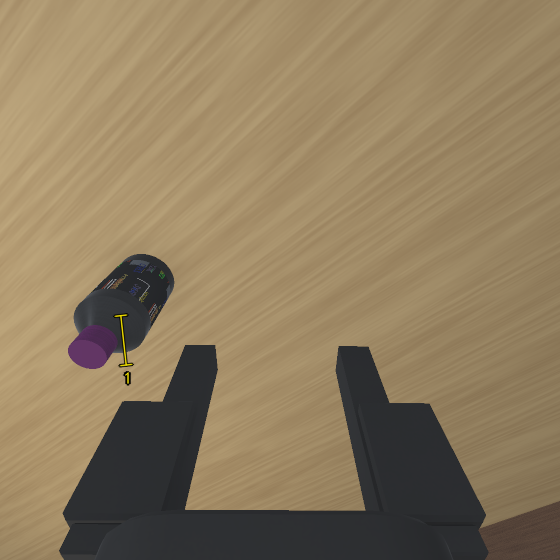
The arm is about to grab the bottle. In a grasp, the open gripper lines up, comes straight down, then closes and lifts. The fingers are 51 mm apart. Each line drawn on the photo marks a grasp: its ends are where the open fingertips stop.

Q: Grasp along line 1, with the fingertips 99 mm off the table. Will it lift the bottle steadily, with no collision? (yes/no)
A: no
